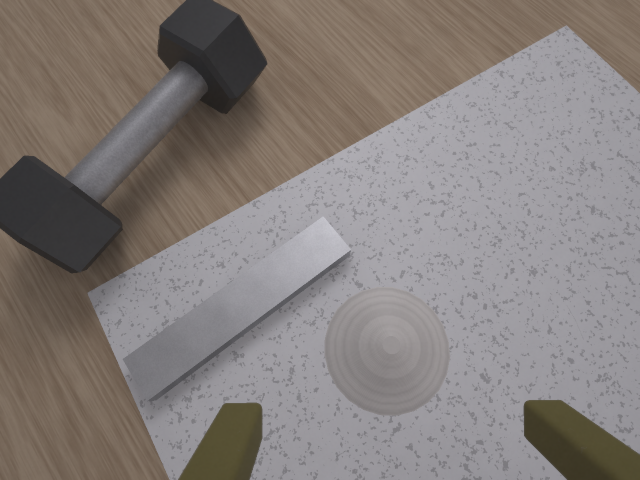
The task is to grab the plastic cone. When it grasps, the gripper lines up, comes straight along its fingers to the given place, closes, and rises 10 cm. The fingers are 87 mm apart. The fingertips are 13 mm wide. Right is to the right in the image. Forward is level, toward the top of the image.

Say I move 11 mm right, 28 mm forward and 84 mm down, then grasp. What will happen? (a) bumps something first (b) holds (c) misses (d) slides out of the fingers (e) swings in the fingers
d

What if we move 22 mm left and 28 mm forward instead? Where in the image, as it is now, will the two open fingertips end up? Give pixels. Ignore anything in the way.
(206, 336) and (447, 333)

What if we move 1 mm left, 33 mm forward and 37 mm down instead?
(276, 334) and (470, 331)

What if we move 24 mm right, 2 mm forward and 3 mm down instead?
(333, 412) and (586, 410)

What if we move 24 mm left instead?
(193, 419) and (450, 417)

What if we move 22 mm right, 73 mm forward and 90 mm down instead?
(326, 276) and (471, 275)

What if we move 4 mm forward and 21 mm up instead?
(253, 411) and (549, 408)
